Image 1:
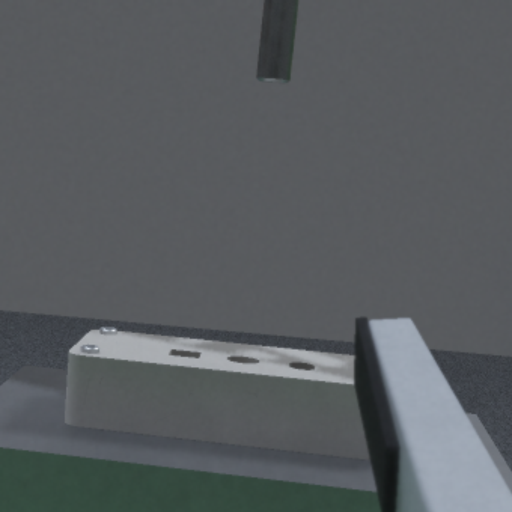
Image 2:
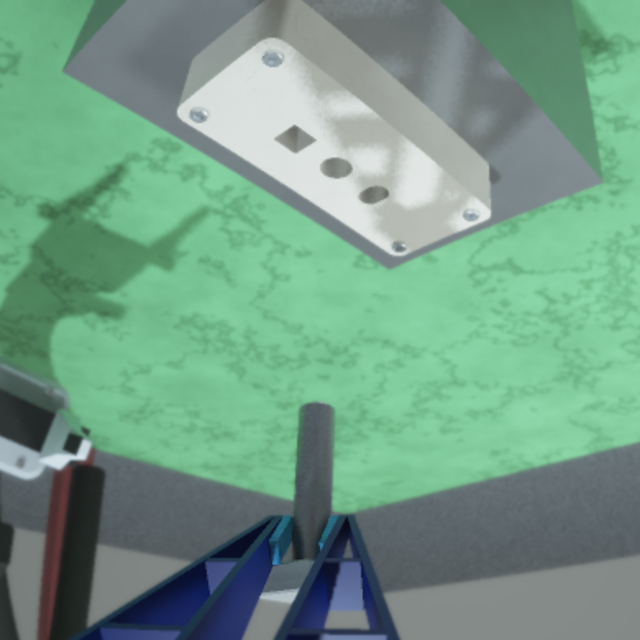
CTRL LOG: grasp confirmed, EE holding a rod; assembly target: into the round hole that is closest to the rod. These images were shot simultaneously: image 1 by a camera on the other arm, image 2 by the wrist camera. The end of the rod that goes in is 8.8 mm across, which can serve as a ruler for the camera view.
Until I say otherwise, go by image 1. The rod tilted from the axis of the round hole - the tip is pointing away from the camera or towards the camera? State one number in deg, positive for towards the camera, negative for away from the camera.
0

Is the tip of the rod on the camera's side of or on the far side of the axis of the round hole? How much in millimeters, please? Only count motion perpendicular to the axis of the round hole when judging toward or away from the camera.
0.1 mm to the camera's side

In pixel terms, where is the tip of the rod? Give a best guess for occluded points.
(272, 82)

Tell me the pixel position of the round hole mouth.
(243, 359)

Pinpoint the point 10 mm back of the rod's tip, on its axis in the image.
(277, 41)

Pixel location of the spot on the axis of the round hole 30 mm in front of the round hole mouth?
(254, 250)

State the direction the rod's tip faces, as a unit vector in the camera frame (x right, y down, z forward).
[-0.08, 0.96, 0.25]

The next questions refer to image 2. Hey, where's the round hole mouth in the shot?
(336, 168)

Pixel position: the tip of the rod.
(317, 407)

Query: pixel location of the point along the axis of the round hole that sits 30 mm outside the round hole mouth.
(328, 254)

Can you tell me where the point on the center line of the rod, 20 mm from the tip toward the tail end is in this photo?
(313, 489)

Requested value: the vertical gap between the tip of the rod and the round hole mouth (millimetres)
73.3

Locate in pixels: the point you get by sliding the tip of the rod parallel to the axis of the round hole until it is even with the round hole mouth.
(336, 168)

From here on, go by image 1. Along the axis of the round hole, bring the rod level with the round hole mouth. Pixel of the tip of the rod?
(243, 360)
